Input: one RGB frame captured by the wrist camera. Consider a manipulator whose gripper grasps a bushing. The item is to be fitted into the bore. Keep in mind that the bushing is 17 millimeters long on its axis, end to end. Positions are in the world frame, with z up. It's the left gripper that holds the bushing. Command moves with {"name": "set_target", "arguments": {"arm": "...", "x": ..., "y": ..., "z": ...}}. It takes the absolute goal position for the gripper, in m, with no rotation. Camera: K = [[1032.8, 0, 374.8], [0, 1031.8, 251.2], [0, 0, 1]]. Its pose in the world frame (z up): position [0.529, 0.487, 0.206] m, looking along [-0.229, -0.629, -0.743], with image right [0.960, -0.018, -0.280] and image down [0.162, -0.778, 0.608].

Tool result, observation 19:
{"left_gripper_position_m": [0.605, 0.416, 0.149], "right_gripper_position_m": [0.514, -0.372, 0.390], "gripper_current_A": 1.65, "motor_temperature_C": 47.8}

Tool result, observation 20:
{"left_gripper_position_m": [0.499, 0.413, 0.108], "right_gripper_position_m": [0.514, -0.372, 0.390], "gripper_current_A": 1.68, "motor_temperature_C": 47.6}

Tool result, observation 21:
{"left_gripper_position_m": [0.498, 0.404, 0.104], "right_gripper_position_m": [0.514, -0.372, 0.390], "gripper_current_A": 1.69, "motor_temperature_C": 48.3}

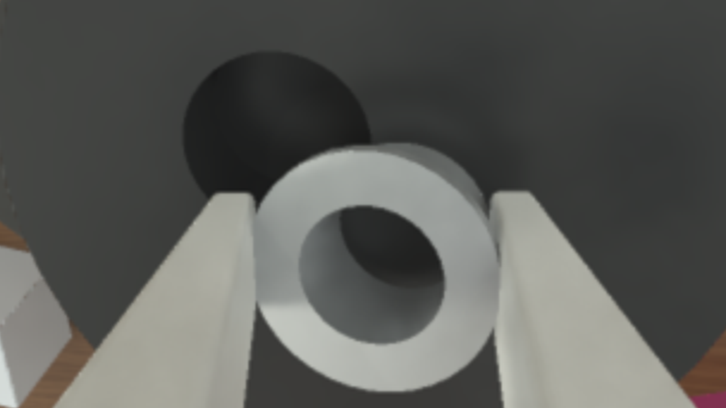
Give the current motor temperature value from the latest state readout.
48.3 C
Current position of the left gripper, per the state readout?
[0.498, 0.404, 0.104]
